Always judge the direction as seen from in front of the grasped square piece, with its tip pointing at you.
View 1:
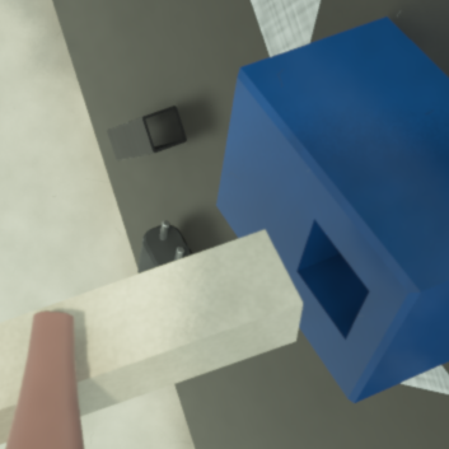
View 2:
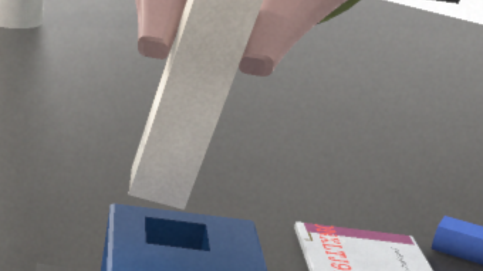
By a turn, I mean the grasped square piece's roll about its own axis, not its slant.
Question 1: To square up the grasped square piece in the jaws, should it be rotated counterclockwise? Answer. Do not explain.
yes

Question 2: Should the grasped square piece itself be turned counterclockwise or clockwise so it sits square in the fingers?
counterclockwise
